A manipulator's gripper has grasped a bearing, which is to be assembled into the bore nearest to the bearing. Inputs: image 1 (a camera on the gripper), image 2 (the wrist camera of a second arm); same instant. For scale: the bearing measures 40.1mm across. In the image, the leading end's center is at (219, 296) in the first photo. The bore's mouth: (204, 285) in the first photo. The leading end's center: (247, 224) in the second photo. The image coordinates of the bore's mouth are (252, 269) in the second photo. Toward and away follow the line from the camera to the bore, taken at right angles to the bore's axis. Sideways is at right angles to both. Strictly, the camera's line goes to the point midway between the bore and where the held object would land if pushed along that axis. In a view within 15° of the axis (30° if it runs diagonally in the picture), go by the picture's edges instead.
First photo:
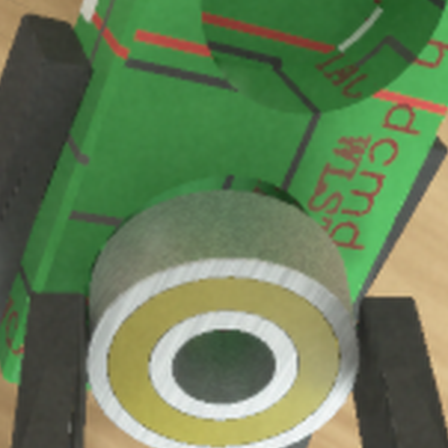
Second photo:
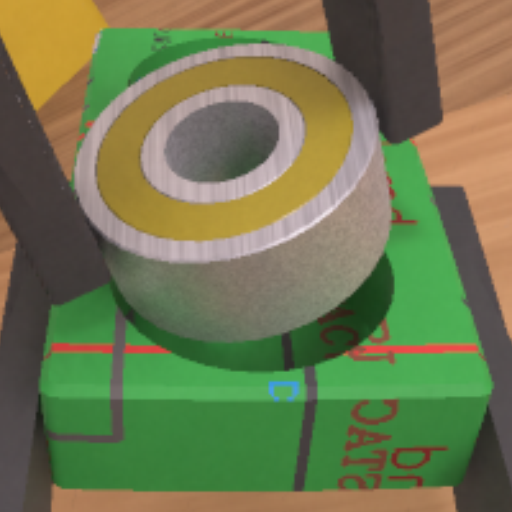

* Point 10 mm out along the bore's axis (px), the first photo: (226, 322)
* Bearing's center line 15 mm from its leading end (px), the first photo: (223, 362)
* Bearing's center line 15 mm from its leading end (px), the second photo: (223, 147)
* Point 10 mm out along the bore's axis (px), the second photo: (256, 213)
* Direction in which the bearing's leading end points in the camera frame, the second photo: [0.24, 0.70, 0.67]
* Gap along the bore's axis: 6.3 mm
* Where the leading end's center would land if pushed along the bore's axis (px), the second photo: (245, 259)
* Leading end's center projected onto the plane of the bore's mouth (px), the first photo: (205, 273)
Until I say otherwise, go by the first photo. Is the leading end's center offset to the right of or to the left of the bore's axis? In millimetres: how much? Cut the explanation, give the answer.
Right, 1.1 mm
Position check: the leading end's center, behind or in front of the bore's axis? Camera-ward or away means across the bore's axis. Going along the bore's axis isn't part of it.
In front
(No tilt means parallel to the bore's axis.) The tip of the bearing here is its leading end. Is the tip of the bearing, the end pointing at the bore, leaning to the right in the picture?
Yes
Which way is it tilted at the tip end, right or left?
right
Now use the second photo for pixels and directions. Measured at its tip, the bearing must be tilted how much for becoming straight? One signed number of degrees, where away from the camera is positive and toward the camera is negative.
-11°
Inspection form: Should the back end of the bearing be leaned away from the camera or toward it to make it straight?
The back end should be leaned 11° away from the camera.
